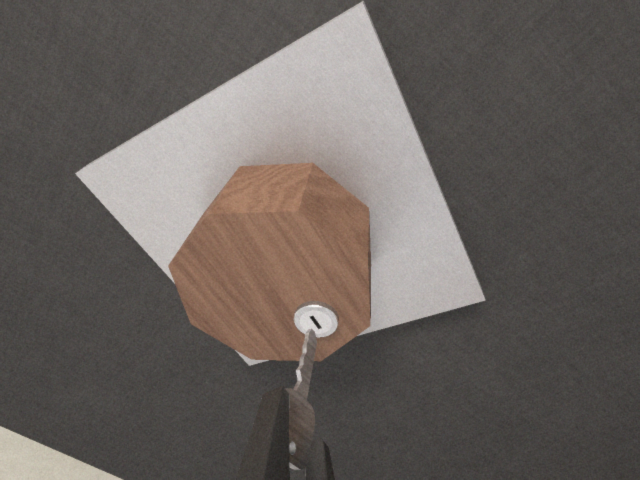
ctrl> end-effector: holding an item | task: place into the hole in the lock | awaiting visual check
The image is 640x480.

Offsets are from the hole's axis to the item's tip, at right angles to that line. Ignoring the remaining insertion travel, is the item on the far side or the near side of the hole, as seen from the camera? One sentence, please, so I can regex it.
It is on the near side.

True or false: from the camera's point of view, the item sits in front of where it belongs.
True

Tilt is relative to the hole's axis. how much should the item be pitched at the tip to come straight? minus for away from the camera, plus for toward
-10°

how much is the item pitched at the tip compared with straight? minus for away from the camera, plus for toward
+10°

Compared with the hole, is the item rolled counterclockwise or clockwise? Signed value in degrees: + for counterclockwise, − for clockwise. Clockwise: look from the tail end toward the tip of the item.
0
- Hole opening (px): [315, 322]
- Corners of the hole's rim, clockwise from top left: [309, 316], [313, 315], [322, 328], [318, 329]
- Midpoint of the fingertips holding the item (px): [297, 419]
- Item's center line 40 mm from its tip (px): [292, 429]
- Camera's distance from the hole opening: 17.9 cm
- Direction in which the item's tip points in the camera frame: [0.15, -0.70, 0.70]
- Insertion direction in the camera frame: [0.11, -0.57, 0.82]
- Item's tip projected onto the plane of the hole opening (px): [313, 317]
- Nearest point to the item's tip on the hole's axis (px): [313, 335]
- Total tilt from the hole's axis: 10°
